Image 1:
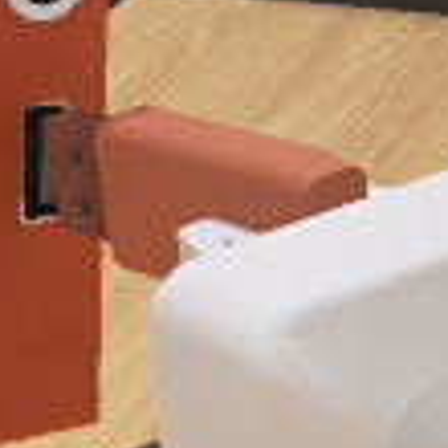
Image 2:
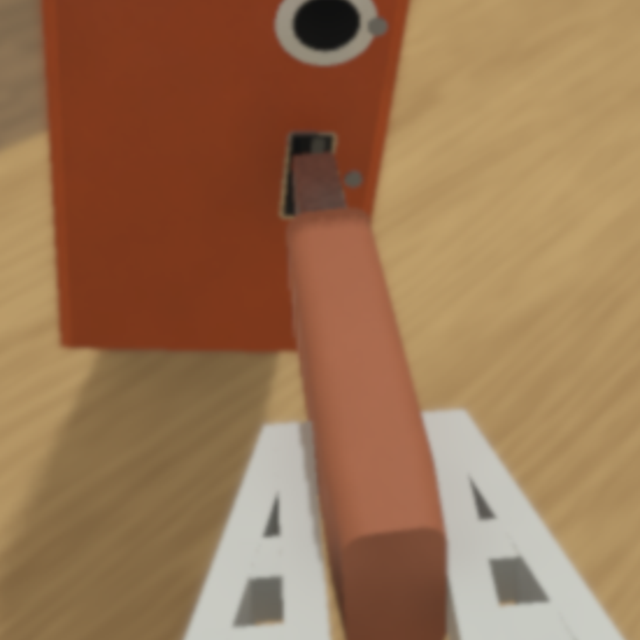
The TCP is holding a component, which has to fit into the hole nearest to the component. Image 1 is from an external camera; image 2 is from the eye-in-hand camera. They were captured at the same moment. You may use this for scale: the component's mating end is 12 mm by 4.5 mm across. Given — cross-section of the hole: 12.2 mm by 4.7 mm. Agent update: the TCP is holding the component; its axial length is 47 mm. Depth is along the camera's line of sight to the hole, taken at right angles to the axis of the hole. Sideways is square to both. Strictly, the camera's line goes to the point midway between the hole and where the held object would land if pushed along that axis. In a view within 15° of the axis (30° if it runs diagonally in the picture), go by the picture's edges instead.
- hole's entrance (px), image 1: (43, 161)
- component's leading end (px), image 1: (68, 167)
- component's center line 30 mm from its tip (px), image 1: (238, 215)
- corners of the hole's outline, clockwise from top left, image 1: (25, 108), (64, 102), (62, 214), (23, 221)
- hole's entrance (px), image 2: (307, 176)
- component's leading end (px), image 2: (315, 198)
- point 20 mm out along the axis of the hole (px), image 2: (321, 314)
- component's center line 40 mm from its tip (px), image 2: (379, 515)
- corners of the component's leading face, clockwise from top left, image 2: (291, 155), (333, 150), (338, 239), (297, 244)
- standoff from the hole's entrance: 4.0 mm
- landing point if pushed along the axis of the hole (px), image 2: (312, 174)
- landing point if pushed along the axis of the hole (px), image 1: (48, 157)

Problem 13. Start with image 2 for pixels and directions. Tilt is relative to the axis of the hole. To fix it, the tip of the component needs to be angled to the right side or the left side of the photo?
It needs to be angled to the right side.

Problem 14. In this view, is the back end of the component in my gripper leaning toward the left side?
No

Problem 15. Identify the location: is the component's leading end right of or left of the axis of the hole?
right

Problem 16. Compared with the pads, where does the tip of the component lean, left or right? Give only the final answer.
left

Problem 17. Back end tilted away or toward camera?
toward

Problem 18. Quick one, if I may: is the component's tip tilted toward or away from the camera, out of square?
Away

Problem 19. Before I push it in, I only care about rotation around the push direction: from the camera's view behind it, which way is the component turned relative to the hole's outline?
Counterclockwise

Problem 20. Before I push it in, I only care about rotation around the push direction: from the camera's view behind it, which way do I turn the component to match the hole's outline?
Clockwise
